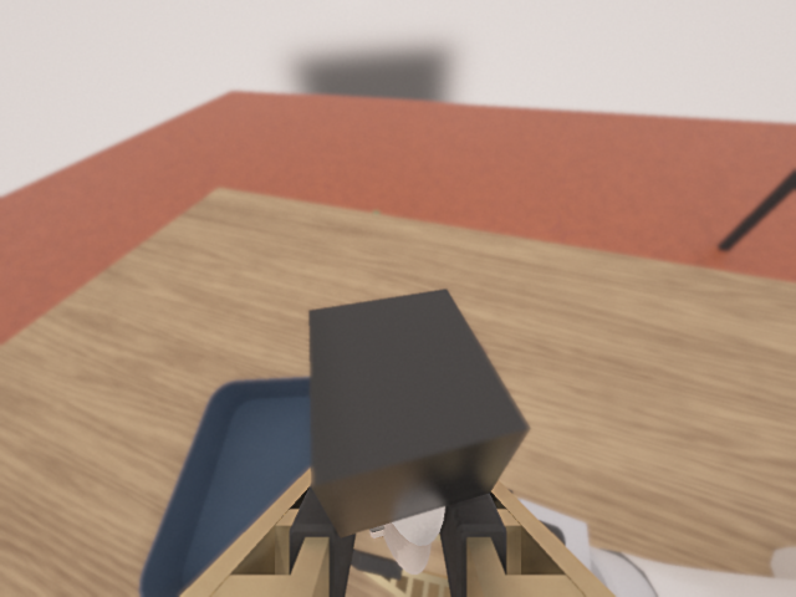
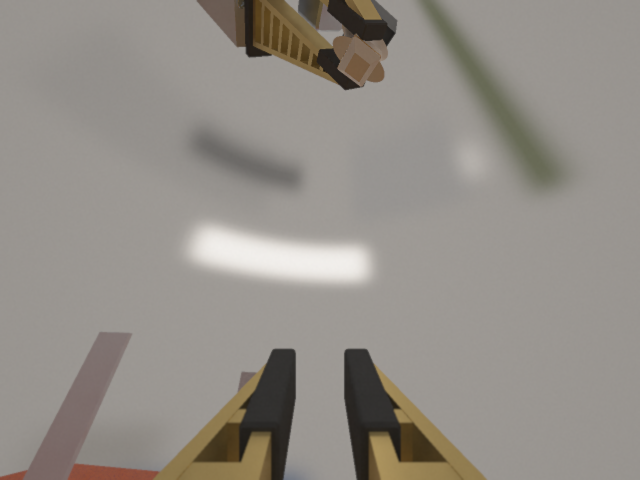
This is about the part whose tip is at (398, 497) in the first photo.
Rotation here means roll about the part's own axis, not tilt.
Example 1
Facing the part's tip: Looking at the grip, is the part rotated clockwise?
yes

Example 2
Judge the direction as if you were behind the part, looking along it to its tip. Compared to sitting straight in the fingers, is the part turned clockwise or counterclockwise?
counterclockwise

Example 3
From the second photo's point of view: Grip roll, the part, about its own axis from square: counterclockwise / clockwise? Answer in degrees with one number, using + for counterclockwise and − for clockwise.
-13.8

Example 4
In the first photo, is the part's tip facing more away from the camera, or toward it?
away

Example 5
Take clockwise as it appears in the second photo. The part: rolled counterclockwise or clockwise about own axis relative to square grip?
clockwise
